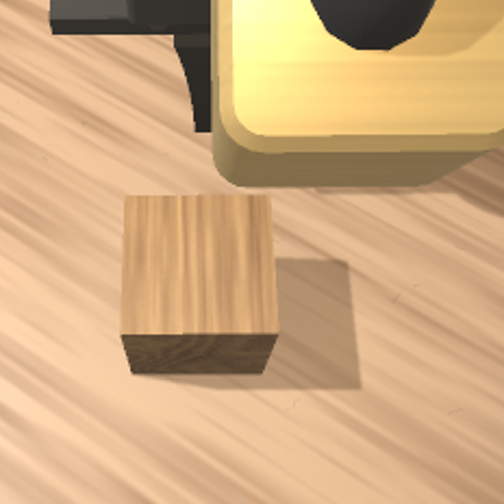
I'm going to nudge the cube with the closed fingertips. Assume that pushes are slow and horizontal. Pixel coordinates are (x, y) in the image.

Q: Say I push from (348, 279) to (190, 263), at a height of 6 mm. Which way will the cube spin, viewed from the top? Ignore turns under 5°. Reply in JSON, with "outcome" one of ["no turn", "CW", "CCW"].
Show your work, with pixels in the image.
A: In the image, it goes mostly left.
The center of mass is at (197, 289). Projected to the push's height, it's at (196, 306).
The push's line passes above the center of mass.
Pushing left, above the center of mass, turns it counterclockwise.
Answer: {"outcome": "CCW"}
